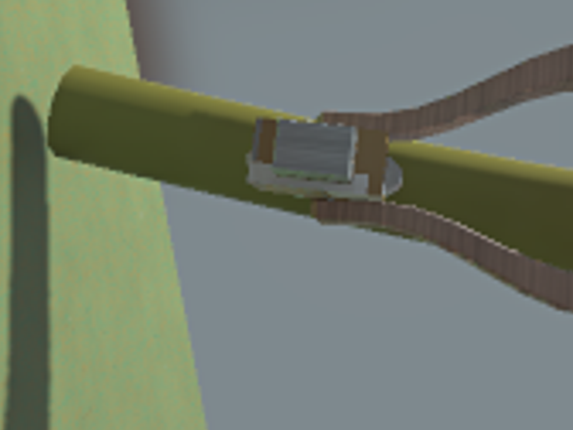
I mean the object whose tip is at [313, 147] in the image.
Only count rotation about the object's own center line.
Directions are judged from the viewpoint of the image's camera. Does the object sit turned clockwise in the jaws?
yes
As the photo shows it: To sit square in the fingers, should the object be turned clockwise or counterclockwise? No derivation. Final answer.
counterclockwise
